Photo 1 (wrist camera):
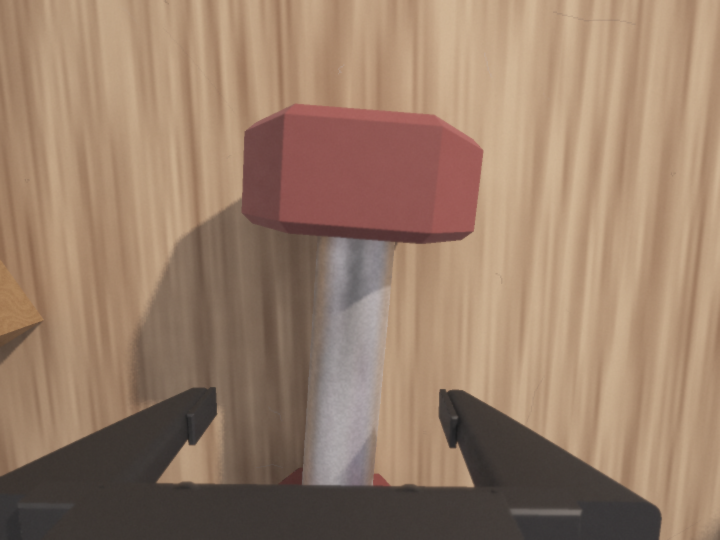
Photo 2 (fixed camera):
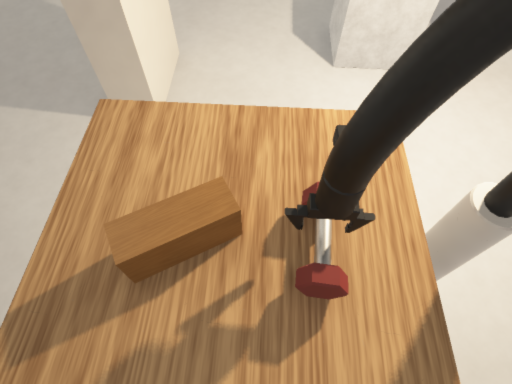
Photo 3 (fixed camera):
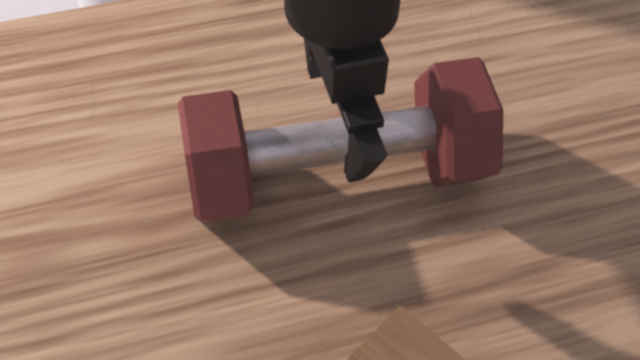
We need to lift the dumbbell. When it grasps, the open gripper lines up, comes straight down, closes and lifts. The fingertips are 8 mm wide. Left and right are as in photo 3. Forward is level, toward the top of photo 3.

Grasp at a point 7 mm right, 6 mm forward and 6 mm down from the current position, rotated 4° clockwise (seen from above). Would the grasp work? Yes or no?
No
